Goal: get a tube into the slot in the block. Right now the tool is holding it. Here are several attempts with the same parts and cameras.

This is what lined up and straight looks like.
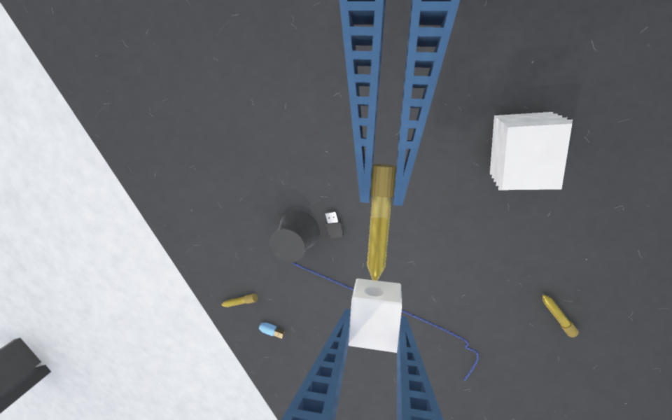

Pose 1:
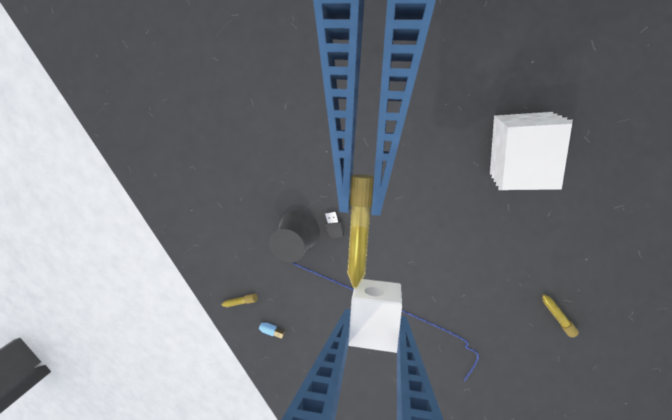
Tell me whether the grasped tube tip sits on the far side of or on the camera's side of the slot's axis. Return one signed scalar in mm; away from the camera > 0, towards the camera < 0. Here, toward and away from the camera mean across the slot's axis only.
1.6
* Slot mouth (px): (373, 291)
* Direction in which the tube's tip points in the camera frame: [-0.05, 0.97, 0.26]

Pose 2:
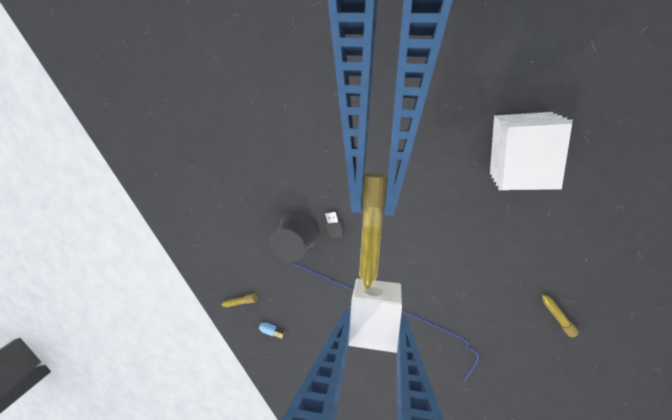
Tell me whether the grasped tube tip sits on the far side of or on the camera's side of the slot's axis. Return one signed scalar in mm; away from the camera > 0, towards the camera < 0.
-1.9
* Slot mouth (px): (373, 291)
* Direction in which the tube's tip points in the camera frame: [-0.05, 0.96, 0.26]

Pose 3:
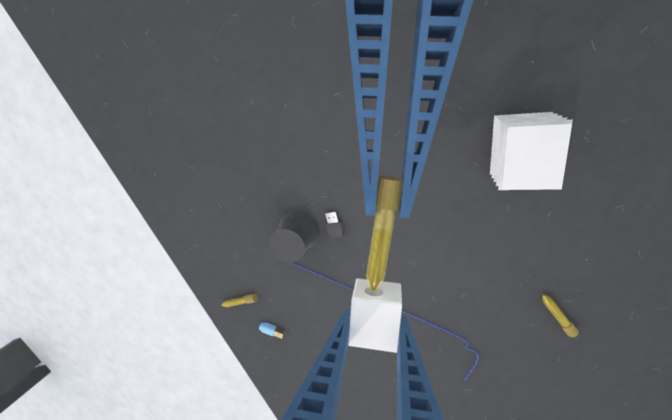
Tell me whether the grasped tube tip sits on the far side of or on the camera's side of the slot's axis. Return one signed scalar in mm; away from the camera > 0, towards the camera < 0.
-1.6
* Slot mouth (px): (373, 291)
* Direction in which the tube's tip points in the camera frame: [-0.12, 0.96, 0.27]

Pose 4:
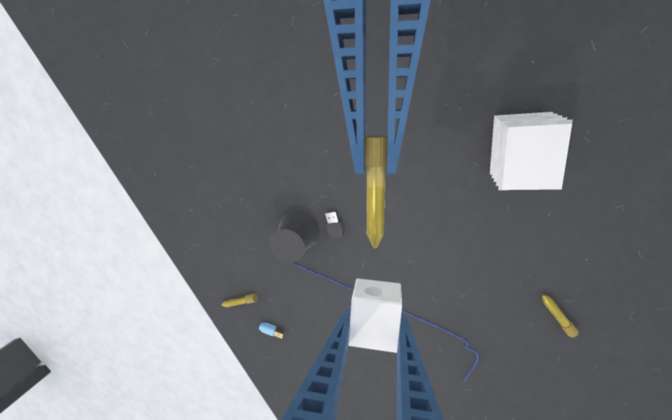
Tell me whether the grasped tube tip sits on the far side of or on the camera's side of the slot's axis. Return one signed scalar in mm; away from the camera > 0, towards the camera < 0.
12.6
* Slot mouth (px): (373, 291)
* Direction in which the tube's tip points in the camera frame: [0.03, 0.94, 0.33]

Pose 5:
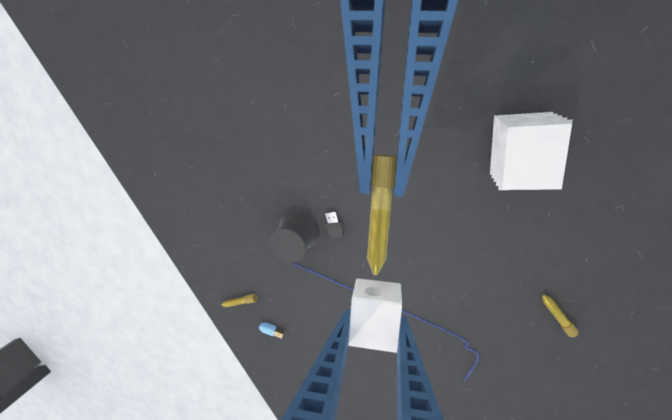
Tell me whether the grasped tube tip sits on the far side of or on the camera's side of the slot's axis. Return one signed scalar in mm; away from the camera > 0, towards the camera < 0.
-2.7
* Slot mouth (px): (373, 291)
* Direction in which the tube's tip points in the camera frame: [-0.05, 0.96, 0.26]

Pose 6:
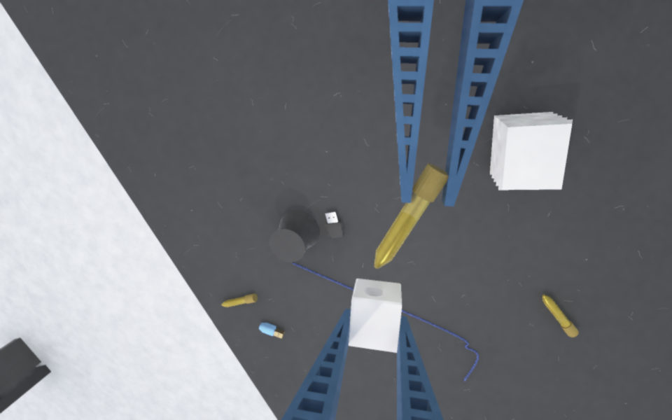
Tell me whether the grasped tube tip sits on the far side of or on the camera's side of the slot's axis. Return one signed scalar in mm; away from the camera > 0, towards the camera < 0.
3.7
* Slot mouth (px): (373, 291)
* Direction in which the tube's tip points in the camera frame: [-0.44, 0.81, 0.39]

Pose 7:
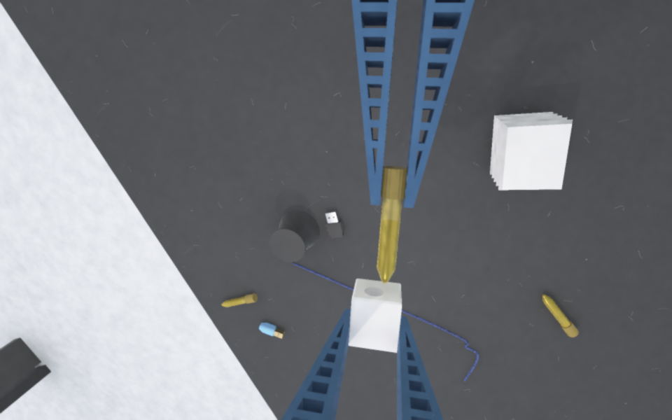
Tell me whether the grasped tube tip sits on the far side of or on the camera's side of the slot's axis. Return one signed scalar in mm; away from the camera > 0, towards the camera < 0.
-0.5
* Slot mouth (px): (373, 291)
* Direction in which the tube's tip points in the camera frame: [-0.05, 0.96, 0.26]
